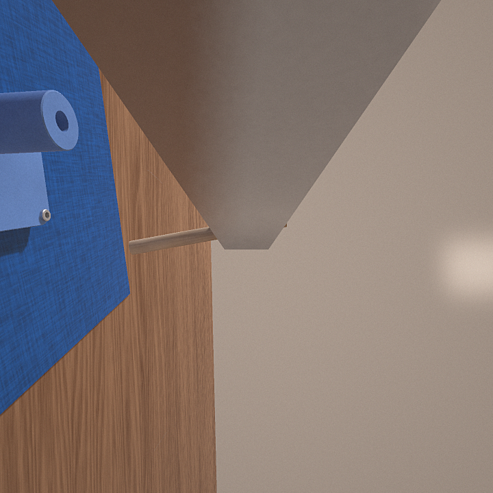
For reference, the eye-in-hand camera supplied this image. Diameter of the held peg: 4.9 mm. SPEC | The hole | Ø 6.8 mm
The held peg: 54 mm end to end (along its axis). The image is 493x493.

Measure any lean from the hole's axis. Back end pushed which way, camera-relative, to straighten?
Toward the camera.

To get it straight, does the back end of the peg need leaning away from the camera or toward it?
Toward the camera

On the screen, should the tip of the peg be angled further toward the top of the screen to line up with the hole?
Yes

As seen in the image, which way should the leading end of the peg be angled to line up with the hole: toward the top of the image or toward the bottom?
top
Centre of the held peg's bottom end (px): (131,247)
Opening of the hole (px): (62,121)
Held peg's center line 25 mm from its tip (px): (201,235)
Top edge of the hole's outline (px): (60,110)
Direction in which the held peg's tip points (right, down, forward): [-0.98, 0.18, 0.02]
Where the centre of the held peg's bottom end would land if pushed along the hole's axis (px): (72,249)
